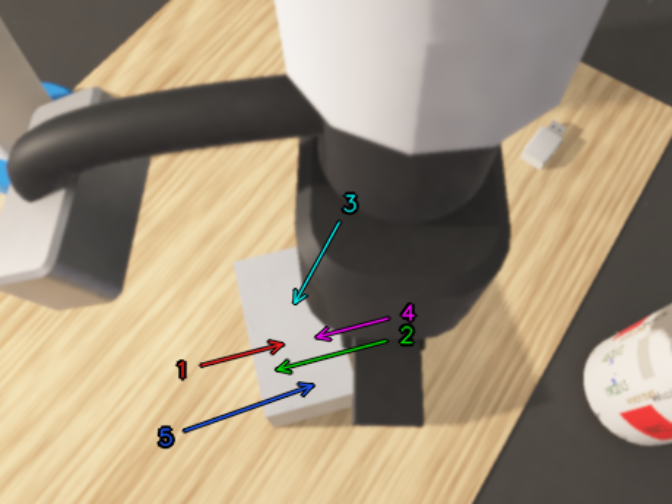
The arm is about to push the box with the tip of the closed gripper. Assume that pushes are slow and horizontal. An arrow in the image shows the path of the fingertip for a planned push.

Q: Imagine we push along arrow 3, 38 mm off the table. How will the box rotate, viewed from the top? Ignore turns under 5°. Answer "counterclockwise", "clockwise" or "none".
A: counterclockwise
